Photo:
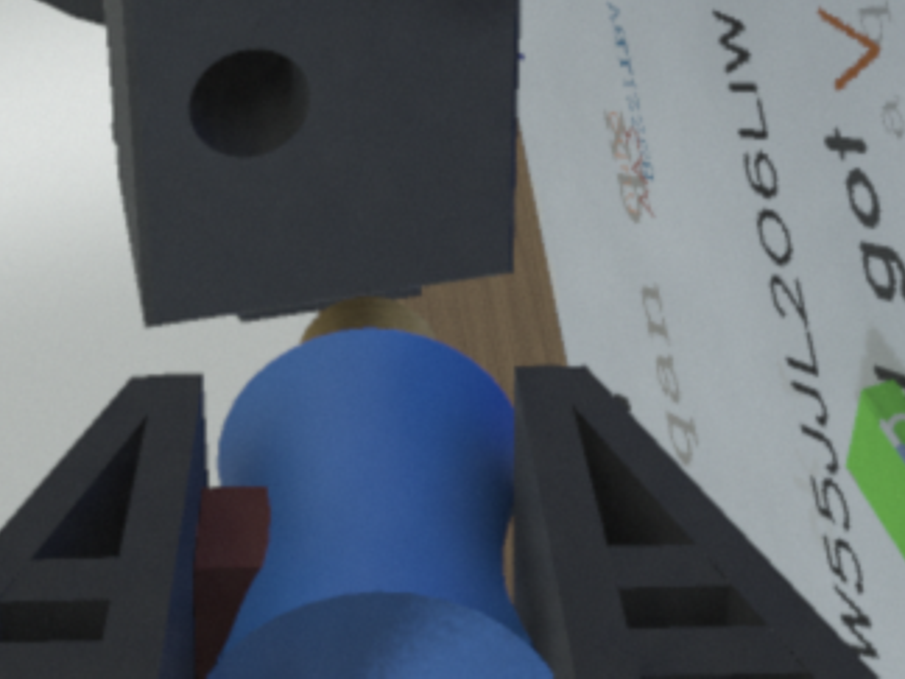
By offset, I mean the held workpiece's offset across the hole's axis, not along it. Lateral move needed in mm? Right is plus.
-2 mm

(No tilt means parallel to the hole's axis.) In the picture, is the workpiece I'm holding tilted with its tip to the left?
No

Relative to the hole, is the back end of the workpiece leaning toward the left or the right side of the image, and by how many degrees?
Toward the left side, 11 degrees

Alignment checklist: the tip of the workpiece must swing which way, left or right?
left

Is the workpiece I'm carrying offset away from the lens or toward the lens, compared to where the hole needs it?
It's offset away from the lens.

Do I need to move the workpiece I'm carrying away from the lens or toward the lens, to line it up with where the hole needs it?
I need to move it toward the lens.

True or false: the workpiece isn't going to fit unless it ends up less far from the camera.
True

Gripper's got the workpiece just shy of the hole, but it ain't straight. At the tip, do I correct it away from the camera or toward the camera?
Toward
